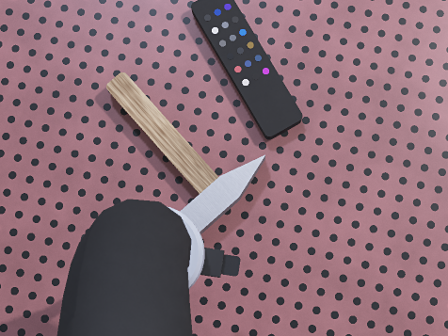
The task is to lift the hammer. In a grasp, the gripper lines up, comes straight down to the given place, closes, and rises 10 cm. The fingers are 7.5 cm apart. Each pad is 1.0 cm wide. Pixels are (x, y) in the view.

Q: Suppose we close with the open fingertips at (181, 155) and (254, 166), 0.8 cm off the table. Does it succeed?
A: No.
